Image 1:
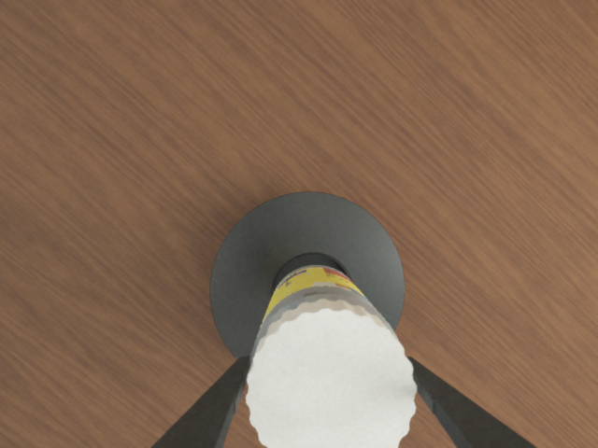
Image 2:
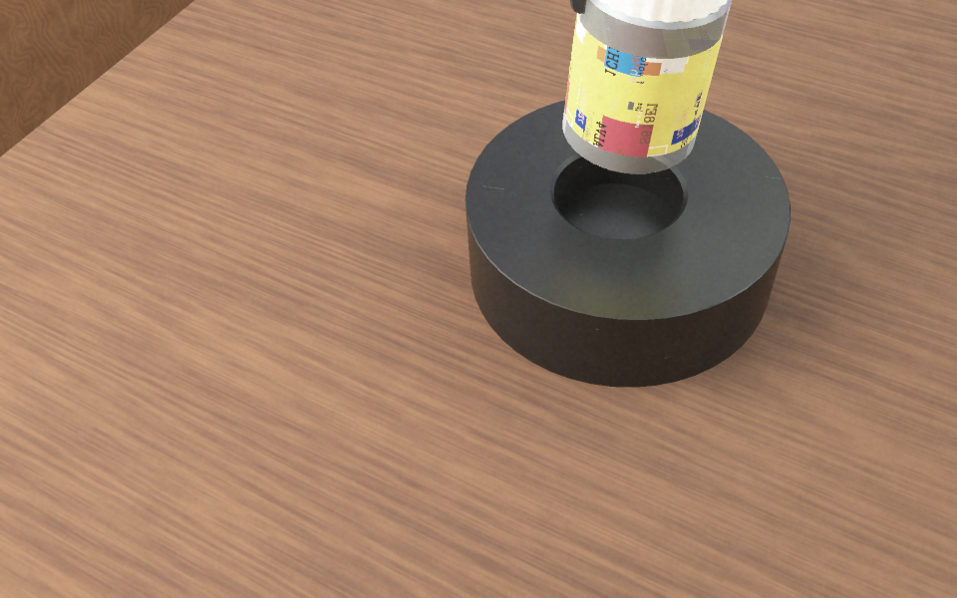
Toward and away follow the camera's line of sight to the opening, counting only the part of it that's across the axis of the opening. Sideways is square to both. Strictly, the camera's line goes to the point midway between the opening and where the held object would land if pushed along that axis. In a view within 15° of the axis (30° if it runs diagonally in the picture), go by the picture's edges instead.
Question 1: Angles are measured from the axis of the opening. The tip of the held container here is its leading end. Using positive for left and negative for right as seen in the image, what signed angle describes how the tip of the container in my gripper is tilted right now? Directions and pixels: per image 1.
-5°
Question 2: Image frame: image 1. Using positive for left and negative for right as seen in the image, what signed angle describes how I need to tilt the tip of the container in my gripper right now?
5°
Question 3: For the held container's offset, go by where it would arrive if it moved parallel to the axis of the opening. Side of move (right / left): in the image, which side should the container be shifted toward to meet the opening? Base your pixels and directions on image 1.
Right
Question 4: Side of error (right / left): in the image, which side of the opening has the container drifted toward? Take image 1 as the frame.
Left
